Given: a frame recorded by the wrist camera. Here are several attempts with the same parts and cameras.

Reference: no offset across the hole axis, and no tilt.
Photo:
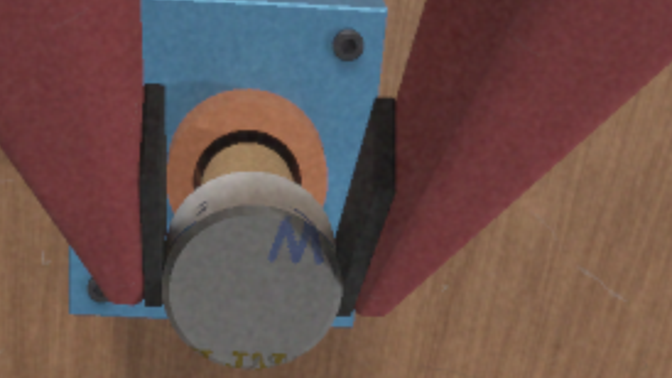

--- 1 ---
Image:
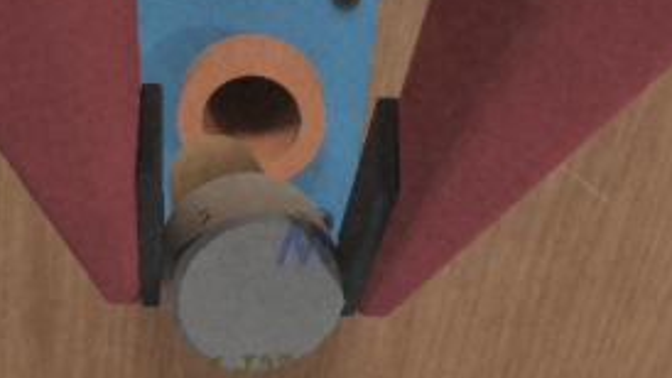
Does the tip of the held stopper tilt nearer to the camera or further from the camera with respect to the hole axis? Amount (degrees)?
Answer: 5° further

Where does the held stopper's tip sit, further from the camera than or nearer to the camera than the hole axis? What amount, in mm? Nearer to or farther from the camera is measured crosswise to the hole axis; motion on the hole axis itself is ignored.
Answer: 2.7 mm nearer

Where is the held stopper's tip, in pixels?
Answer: (213, 177)

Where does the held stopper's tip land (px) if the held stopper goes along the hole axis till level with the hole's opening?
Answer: (215, 106)

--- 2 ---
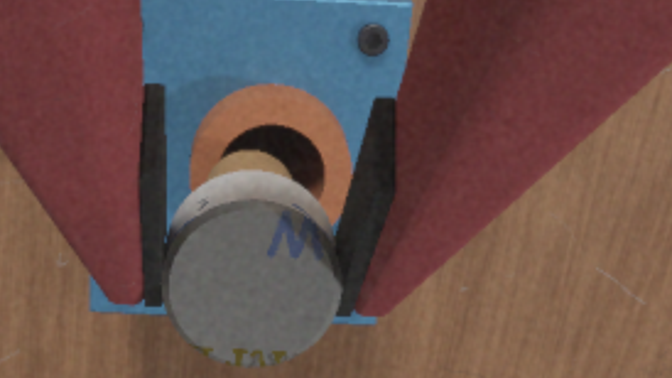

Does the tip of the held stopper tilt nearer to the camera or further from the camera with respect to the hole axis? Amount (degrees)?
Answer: 2° further

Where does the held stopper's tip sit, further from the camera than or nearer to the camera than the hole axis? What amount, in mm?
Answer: 2.1 mm further

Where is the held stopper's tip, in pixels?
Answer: (249, 194)

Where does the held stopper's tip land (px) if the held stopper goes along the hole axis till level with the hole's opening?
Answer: (249, 191)

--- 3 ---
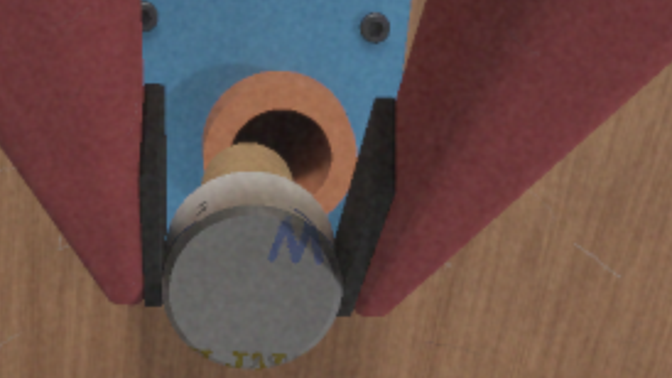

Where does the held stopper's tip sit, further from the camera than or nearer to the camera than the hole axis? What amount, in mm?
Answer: 1.4 mm nearer

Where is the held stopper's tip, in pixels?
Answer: (247, 186)

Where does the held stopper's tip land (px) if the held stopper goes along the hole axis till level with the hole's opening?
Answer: (242, 158)

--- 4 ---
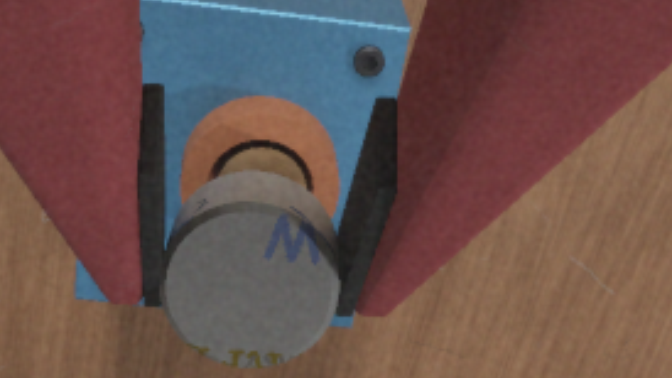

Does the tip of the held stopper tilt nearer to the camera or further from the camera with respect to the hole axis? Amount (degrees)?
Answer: 7° further

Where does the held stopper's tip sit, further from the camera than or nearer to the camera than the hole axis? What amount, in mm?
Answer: 1.7 mm nearer

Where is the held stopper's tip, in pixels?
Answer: (261, 191)

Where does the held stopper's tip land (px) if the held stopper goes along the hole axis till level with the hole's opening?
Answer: (261, 179)

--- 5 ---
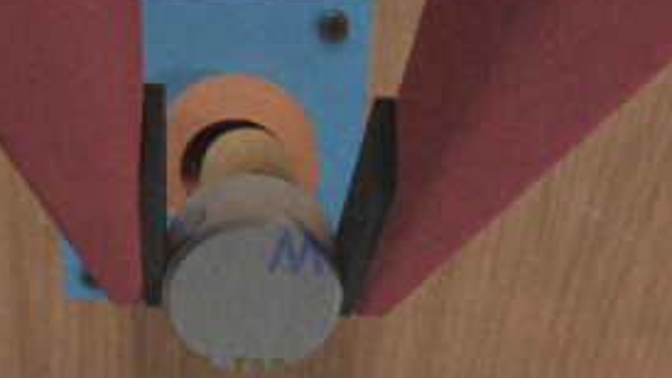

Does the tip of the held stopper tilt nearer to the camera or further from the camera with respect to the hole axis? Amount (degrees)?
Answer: 0°

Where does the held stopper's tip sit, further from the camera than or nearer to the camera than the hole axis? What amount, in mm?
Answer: 0.0 mm

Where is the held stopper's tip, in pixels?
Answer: (247, 170)

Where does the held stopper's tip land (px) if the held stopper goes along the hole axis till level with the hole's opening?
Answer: (247, 170)

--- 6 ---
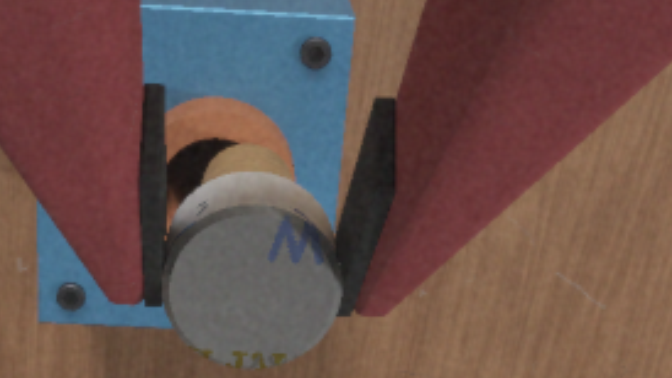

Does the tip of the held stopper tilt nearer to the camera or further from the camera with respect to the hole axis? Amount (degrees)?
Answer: 0°

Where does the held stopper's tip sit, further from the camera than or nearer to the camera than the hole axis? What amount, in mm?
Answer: 0.8 mm nearer

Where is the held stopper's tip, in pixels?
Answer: (247, 187)

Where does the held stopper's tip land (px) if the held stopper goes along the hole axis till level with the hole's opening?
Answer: (247, 185)

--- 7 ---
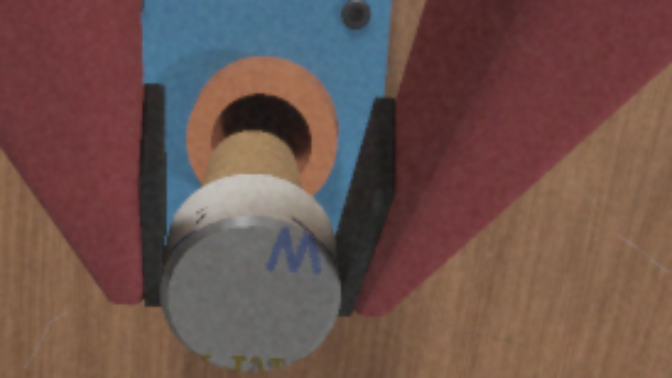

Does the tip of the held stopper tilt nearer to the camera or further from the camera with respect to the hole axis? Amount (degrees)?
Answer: 4° nearer

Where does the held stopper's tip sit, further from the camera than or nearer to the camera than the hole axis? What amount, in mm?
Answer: 1.8 mm nearer

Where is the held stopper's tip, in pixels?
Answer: (252, 173)

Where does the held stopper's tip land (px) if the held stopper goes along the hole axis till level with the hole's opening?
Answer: (261, 132)
